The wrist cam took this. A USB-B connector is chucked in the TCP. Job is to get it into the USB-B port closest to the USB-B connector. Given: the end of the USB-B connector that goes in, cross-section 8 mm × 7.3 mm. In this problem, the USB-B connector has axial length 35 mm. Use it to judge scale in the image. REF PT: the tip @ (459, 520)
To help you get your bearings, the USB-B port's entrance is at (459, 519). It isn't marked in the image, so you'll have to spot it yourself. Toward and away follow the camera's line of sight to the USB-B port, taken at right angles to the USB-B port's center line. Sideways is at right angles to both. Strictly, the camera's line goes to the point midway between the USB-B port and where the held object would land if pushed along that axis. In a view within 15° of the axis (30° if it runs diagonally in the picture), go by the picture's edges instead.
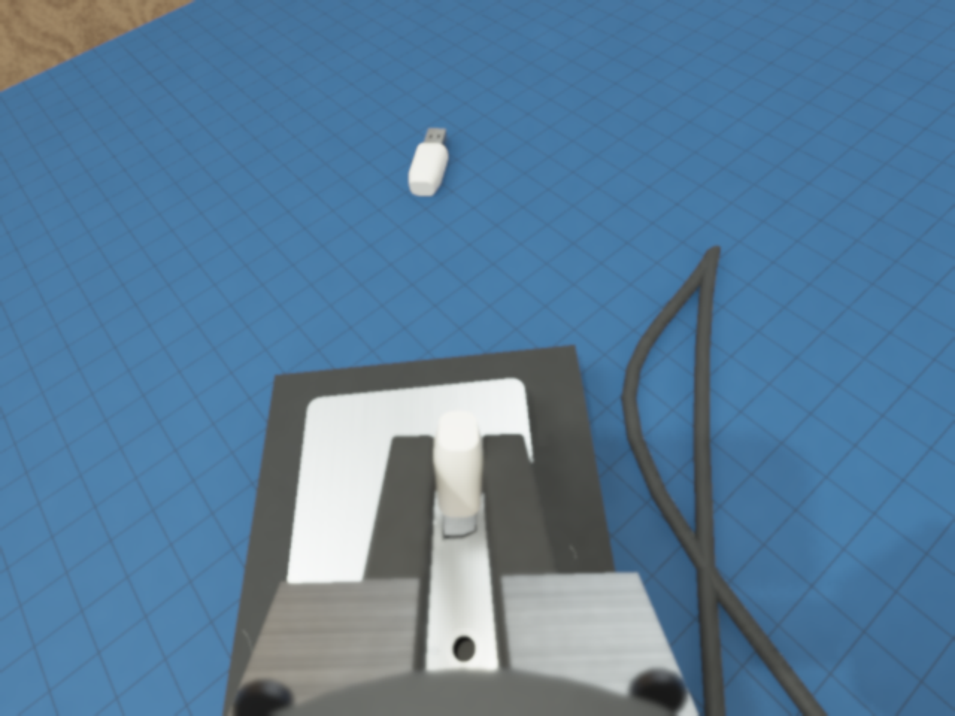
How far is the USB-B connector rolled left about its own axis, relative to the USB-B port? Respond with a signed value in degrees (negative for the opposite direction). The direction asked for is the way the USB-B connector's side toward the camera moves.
1

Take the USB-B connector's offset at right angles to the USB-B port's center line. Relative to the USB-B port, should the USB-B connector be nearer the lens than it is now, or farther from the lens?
Farther

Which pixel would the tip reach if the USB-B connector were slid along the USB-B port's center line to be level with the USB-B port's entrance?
(460, 522)

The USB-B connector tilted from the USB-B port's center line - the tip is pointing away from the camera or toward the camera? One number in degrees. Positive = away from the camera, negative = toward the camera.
-10

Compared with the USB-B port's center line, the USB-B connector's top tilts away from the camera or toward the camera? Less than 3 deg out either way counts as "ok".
away

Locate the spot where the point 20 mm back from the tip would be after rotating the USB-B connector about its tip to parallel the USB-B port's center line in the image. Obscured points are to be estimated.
(448, 493)

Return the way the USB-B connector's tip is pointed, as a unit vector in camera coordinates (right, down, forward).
[-0.01, 0.72, 0.69]

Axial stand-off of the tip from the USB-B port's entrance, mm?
2.1 mm

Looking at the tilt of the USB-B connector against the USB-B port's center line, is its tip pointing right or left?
left
